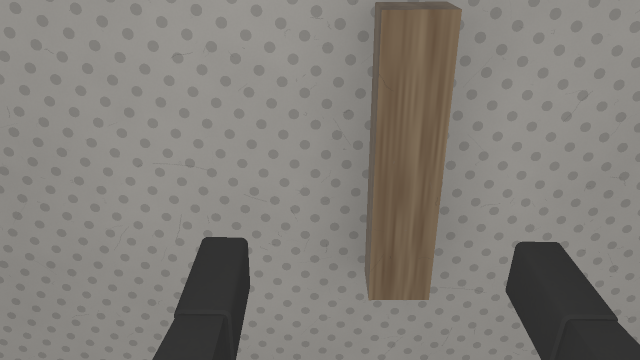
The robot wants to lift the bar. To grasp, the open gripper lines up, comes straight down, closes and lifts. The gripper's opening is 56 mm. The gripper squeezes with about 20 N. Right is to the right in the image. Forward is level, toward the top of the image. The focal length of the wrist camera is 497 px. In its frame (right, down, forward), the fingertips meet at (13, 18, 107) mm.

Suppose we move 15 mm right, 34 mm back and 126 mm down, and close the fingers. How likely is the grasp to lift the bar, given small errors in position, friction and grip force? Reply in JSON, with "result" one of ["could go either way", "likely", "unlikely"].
{"result": "could go either way"}
